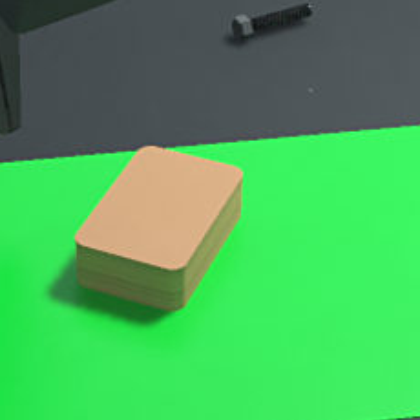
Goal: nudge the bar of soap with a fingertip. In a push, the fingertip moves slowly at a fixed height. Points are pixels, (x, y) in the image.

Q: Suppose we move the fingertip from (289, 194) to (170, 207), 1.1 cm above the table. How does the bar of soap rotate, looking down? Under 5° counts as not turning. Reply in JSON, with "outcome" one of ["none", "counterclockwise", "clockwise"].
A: {"outcome": "counterclockwise"}
